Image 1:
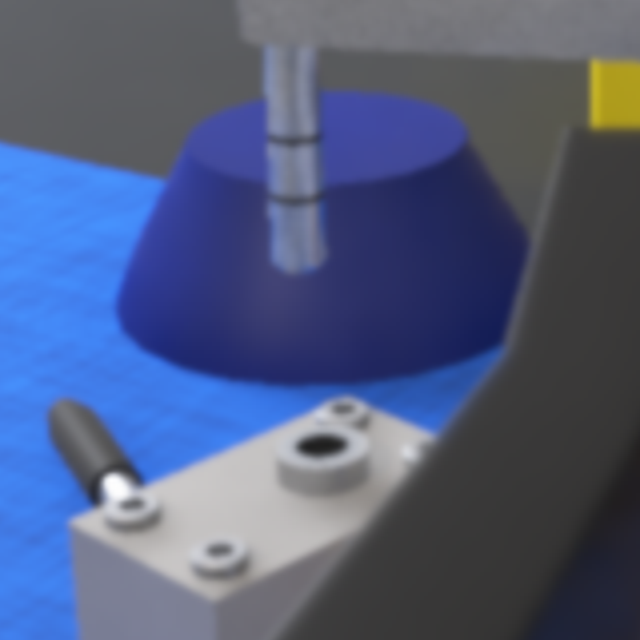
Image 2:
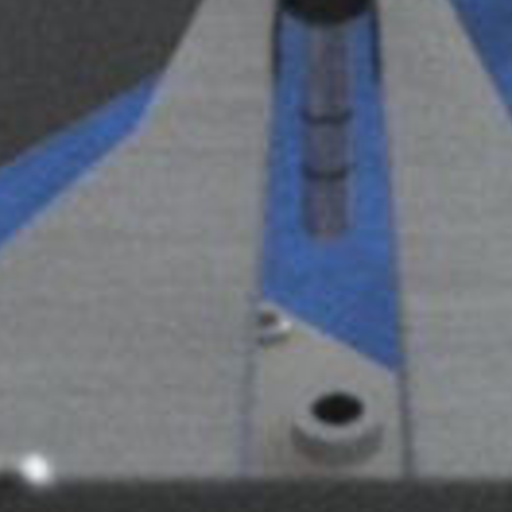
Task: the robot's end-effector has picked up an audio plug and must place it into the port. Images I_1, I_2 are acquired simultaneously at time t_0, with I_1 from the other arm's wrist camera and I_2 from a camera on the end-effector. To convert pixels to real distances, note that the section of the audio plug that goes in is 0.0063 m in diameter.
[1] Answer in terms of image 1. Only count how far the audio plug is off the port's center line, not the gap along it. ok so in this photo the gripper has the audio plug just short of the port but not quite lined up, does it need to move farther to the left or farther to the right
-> farther to the right
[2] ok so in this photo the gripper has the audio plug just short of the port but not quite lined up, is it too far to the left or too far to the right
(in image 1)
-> too far to the left
